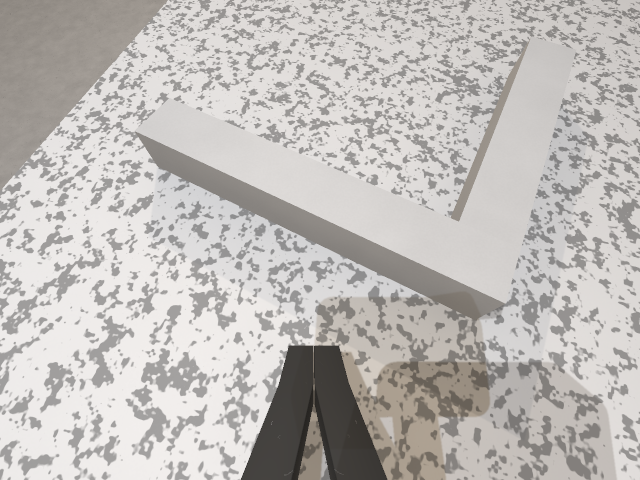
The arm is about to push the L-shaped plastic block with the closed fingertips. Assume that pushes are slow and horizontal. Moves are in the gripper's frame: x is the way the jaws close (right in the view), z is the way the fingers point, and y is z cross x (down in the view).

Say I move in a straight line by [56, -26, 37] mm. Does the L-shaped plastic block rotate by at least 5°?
Yes.

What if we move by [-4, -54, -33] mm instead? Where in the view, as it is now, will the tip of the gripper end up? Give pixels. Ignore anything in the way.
[293, 281]
